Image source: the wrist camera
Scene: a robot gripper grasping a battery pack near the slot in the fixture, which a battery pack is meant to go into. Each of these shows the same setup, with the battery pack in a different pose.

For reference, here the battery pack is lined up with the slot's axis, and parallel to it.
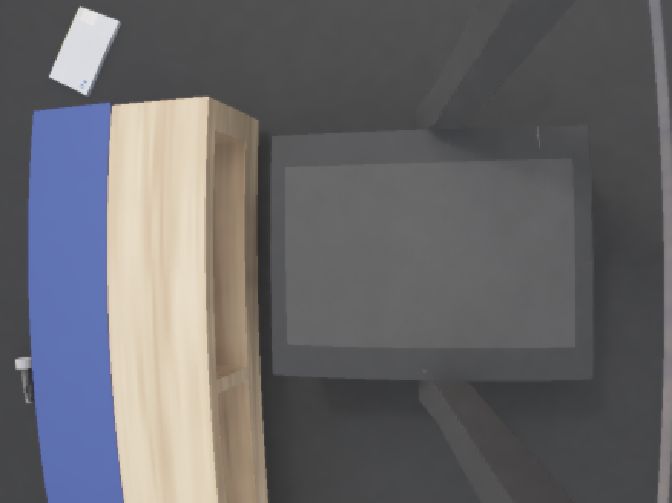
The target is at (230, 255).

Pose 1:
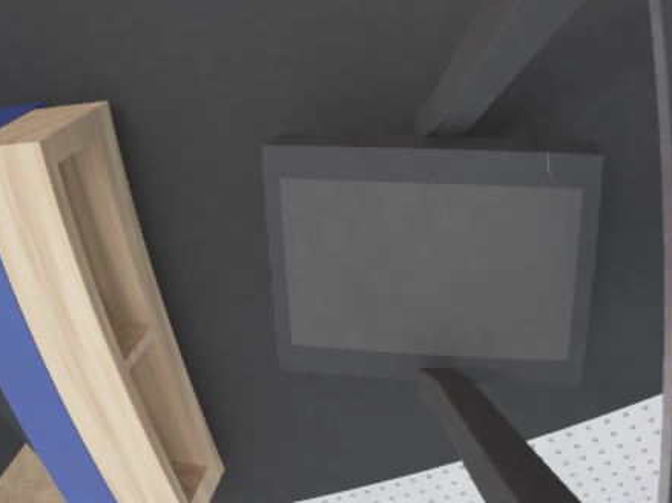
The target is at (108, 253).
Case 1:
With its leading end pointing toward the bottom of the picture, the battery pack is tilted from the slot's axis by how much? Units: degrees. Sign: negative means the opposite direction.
-3
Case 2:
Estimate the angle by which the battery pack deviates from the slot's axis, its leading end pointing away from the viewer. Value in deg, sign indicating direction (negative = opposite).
-2
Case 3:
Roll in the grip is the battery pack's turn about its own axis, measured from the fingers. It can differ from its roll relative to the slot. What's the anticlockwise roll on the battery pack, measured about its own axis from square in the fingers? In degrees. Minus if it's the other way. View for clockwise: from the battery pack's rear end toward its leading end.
20

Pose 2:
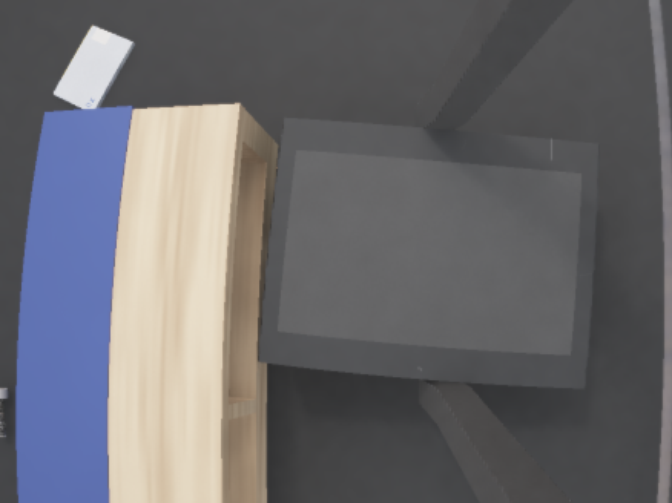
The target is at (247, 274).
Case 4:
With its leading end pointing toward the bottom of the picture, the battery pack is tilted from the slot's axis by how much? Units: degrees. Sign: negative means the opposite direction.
-5
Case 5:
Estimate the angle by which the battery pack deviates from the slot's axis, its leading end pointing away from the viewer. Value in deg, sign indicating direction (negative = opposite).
-4
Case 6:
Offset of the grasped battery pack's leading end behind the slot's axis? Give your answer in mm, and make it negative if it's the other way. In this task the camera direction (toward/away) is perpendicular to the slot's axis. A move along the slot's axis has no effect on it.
2.4
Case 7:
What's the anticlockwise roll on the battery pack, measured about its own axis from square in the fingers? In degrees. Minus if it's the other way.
-5

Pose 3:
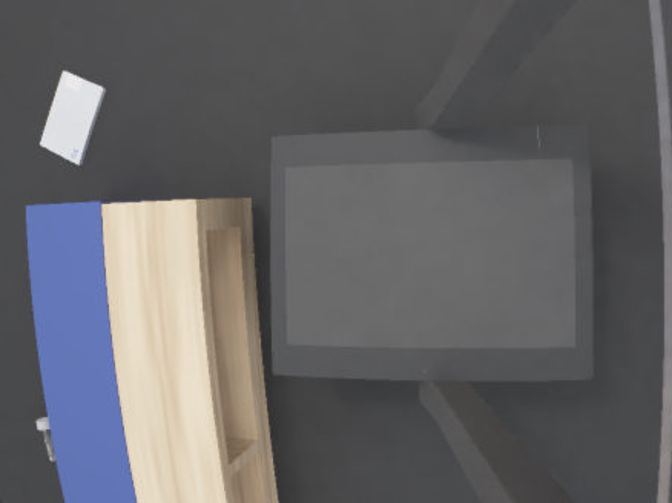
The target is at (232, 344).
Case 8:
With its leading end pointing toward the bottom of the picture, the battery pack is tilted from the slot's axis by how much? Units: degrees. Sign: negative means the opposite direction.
-1
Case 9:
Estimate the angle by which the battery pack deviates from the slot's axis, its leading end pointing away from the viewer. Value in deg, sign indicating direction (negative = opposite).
-2
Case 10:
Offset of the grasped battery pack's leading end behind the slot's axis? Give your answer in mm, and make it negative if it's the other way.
-5.5
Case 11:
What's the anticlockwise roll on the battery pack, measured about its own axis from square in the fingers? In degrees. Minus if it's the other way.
0
